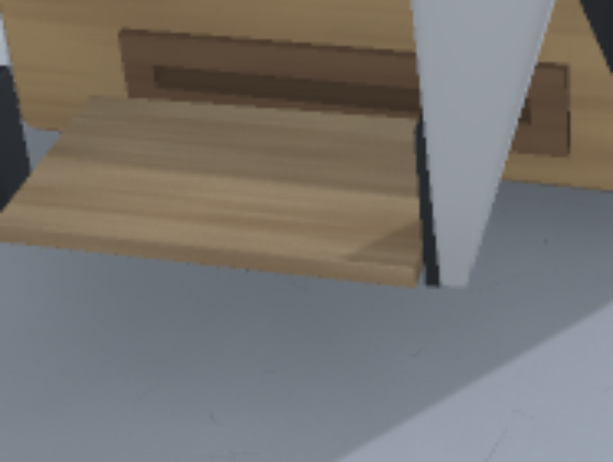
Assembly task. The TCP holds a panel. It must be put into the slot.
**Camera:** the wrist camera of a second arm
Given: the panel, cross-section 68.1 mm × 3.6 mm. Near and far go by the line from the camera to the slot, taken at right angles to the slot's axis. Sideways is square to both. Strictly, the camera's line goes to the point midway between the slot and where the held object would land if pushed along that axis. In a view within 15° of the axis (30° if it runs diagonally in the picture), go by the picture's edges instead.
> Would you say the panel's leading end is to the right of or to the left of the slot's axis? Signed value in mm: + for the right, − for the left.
-7

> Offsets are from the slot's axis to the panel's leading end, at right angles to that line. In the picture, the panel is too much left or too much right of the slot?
Too much left

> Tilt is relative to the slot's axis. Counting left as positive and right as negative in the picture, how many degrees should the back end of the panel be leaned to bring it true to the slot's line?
2°

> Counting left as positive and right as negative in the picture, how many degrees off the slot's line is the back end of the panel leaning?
-2°

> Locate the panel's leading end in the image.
(272, 116)

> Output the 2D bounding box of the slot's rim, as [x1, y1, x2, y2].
[152, 65, 530, 123]

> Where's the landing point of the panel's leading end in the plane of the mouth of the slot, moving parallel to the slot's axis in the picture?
(291, 86)

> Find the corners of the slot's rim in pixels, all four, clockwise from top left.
(152, 65), (529, 98), (530, 123), (155, 88)

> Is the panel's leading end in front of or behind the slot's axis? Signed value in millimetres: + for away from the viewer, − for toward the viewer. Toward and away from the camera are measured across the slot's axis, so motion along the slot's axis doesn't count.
4

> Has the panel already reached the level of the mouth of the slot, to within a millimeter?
no

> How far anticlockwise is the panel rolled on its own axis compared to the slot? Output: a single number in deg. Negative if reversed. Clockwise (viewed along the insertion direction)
0

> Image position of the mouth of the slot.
(333, 93)
